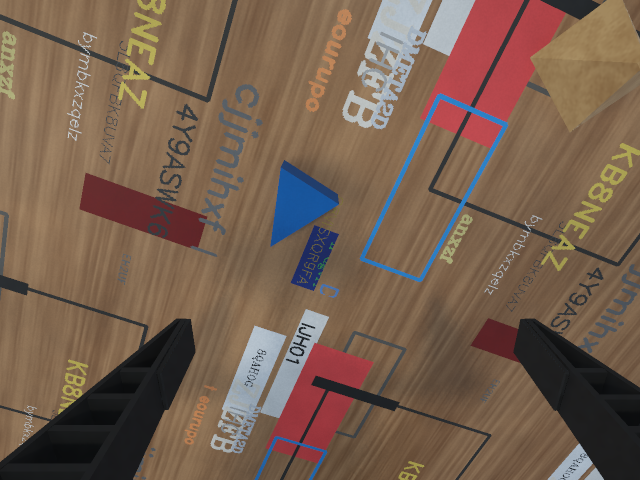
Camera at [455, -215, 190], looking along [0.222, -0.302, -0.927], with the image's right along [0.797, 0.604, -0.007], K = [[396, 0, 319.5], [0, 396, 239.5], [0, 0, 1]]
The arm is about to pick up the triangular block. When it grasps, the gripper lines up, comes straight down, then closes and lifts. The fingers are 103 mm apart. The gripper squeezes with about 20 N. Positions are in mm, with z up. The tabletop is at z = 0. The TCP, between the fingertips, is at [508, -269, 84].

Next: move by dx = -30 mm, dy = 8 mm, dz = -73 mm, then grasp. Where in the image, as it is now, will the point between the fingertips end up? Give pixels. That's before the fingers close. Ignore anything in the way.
[303, 199]

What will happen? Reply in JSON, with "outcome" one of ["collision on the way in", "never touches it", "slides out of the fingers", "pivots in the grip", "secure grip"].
{"outcome": "secure grip"}
